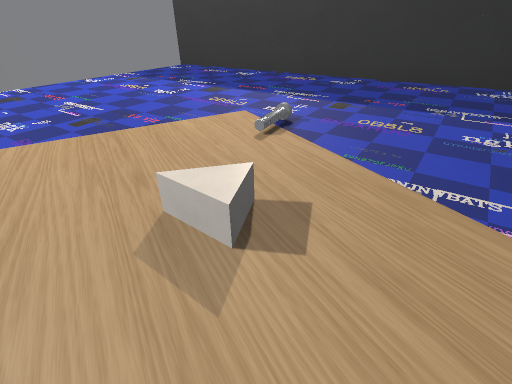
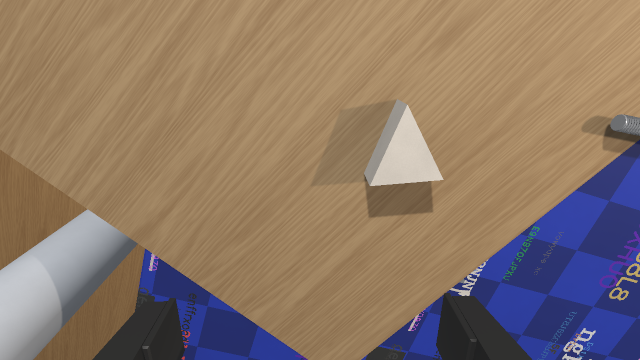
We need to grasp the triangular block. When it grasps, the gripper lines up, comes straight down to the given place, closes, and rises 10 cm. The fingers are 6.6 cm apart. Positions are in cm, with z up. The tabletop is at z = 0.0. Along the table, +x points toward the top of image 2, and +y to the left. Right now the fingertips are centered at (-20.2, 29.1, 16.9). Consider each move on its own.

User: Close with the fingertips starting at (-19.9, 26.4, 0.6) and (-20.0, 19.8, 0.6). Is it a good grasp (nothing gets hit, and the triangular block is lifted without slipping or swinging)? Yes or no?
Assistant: Yes

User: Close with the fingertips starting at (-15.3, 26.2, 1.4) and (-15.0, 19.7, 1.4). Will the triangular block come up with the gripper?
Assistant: No.

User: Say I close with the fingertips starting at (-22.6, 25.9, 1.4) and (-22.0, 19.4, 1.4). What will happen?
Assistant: It's held firmly, and lifts cleanly.

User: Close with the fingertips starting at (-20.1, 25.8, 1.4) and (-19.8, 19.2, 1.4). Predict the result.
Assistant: It's held firmly, and lifts cleanly.

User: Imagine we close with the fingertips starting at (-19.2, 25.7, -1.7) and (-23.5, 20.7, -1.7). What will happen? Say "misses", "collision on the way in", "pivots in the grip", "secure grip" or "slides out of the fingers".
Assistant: collision on the way in

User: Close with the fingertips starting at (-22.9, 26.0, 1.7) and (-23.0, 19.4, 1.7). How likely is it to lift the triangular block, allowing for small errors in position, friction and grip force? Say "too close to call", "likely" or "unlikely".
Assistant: too close to call
